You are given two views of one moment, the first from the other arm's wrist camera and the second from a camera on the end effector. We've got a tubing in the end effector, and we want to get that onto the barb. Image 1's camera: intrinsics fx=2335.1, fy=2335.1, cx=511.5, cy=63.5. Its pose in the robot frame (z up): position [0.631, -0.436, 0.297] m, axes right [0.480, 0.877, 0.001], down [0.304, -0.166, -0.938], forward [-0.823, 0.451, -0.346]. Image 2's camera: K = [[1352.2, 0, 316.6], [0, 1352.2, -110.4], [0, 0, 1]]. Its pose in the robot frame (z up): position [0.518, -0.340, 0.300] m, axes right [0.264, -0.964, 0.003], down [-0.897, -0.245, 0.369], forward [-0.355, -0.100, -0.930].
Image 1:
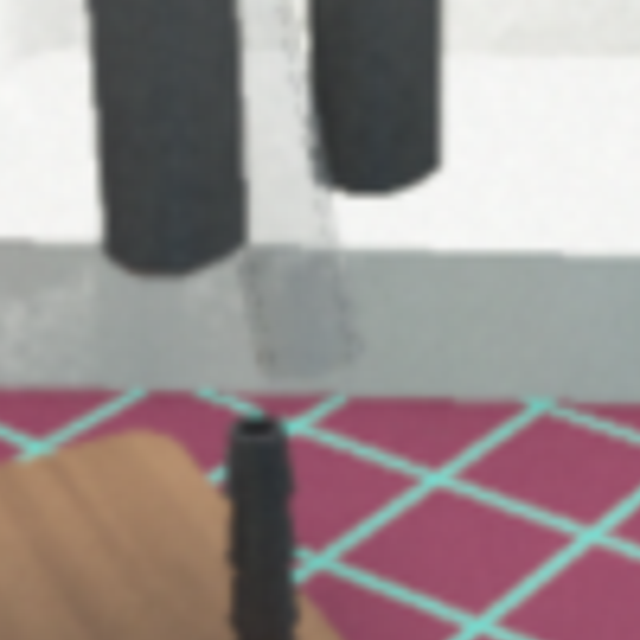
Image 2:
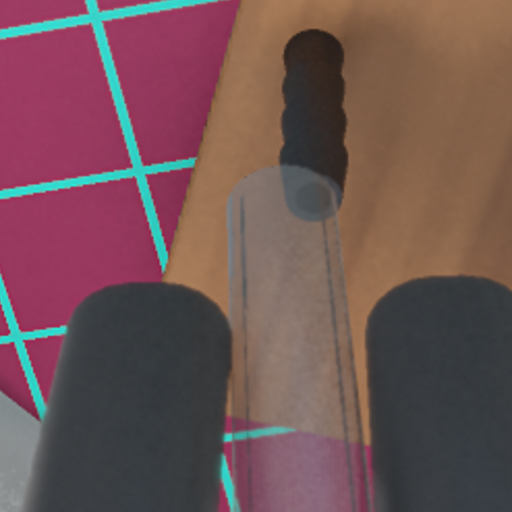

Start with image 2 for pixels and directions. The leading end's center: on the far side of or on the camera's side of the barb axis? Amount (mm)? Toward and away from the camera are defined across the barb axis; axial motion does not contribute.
5 mm to the camera's side
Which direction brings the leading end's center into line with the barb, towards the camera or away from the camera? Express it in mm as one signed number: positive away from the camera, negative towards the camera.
5
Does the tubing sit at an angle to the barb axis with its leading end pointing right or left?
left
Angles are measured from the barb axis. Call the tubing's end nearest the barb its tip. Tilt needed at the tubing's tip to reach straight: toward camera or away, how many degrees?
Away, 9.8°
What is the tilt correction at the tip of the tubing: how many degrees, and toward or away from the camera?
9.8° away from the camera
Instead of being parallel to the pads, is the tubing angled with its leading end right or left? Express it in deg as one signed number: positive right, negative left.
-3.8
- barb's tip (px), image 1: [256, 427]
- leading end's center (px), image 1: [310, 359]
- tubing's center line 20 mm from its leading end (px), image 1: [269, 164]
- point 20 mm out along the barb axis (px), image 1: [248, 240]
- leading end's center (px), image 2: [281, 203]
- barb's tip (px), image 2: [313, 198]
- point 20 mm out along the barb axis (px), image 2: [313, 332]
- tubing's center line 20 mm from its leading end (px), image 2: [293, 382]
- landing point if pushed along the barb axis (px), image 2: [283, 155]
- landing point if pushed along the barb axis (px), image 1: [313, 435]
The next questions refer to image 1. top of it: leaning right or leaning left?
left
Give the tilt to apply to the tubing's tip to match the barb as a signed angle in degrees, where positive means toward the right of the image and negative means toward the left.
-9.2°
